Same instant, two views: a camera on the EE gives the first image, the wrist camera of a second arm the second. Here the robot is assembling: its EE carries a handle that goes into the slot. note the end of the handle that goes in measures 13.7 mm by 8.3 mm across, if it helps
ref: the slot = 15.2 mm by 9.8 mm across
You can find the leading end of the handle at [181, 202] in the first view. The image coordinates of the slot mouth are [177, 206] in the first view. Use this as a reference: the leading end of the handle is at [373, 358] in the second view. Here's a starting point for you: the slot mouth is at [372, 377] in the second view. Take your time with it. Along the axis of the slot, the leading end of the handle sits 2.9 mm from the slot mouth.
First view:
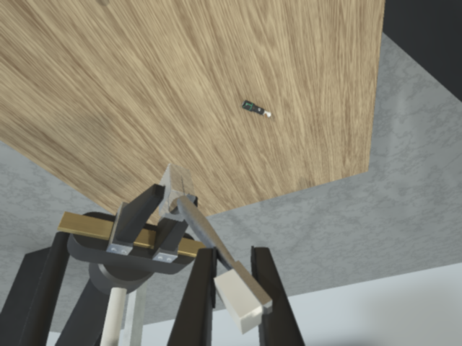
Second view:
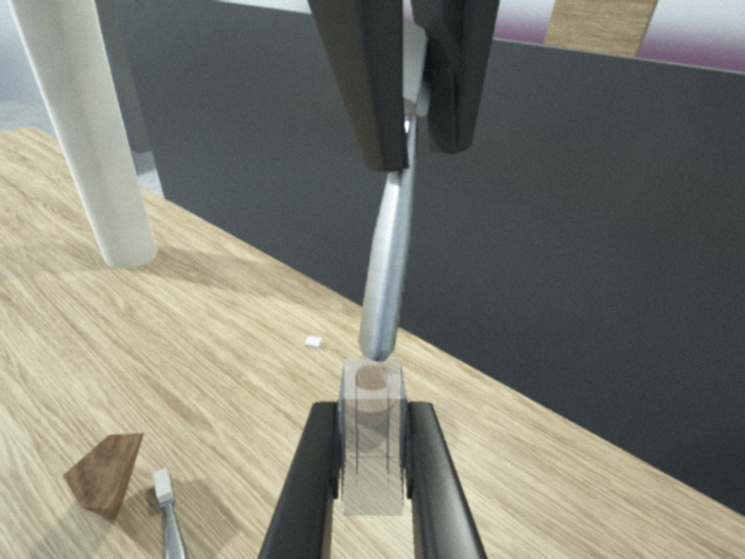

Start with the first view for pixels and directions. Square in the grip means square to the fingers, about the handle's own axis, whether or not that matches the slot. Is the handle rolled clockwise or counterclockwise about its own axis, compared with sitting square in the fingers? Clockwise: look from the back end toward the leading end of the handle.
counterclockwise

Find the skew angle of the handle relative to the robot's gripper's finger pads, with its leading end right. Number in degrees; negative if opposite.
-28

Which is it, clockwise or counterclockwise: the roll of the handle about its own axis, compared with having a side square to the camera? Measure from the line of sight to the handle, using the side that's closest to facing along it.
clockwise

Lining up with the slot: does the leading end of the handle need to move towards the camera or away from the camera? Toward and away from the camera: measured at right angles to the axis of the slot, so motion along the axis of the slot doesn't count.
away

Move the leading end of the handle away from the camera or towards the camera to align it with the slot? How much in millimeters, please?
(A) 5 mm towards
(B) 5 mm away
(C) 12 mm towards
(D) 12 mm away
B

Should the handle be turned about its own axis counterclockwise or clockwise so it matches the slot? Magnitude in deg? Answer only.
34 degrees clockwise

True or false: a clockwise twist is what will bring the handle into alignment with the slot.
True

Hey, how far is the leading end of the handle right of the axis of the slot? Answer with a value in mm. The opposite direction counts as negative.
3

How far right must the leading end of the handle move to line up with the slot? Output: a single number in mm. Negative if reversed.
-3

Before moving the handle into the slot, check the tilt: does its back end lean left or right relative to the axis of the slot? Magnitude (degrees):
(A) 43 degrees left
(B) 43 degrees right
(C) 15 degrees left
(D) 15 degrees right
D

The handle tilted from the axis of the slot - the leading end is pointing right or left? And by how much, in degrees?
15 degrees left

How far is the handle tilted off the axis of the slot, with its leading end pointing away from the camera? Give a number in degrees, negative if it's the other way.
9

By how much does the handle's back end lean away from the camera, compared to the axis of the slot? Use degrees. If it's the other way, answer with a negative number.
-9

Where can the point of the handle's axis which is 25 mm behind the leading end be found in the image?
[195, 219]

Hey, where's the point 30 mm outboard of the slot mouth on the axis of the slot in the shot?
[180, 236]

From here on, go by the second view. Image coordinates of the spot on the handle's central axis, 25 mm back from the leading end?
[386, 277]

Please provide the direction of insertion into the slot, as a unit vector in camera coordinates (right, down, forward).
[0.00, 0.96, 0.27]

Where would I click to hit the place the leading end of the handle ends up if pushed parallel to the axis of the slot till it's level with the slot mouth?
[373, 367]

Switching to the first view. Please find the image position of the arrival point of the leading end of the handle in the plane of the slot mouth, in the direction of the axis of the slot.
[181, 199]
